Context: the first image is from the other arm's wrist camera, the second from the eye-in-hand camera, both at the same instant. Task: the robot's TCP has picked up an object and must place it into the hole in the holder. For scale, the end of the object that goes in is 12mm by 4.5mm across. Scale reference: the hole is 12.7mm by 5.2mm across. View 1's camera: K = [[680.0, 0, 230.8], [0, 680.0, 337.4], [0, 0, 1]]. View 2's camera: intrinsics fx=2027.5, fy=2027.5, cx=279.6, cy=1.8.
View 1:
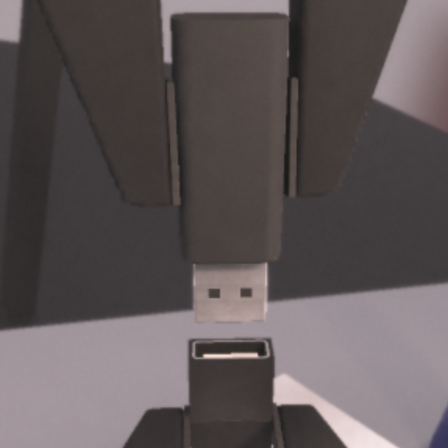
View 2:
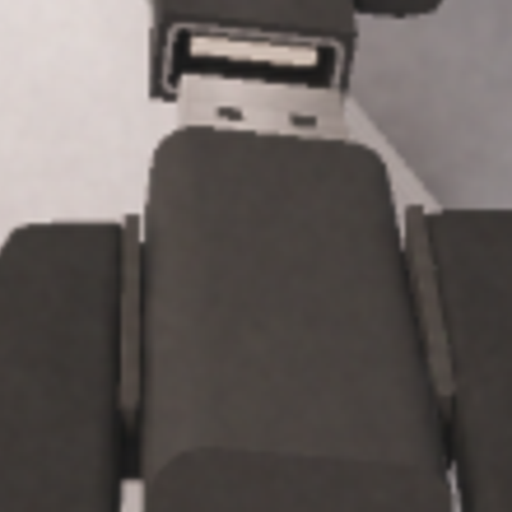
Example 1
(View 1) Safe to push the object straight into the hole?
Yes. It's lined up and straight, so slide it straight in.

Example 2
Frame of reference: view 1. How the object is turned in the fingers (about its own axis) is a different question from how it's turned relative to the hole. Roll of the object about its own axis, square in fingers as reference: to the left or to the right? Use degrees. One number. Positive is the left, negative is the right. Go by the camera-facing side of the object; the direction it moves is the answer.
+9

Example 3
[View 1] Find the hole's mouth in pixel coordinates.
x=230, y=349

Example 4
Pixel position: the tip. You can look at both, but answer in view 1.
x=229, y=316

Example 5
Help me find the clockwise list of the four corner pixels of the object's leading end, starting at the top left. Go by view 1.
x=195, y=310, x=263, y=309, x=265, y=322, x=195, y=323

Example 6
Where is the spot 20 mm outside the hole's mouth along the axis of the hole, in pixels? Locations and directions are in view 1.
x=231, y=245

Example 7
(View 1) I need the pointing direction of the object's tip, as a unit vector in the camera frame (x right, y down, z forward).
[0.00, 0.86, 0.52]

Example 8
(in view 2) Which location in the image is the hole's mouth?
x=252, y=66

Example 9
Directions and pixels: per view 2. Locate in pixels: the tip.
x=258, y=107

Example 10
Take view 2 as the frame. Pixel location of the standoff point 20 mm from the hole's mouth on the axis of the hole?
x=264, y=199

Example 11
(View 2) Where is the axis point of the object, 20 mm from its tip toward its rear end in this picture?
x=272, y=252

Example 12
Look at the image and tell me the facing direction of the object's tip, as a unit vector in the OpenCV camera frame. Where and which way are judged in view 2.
[-0.05, -0.42, 0.90]

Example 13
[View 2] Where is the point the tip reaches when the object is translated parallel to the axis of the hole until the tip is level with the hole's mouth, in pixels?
x=254, y=66

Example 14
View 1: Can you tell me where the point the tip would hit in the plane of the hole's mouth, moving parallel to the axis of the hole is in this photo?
x=229, y=349
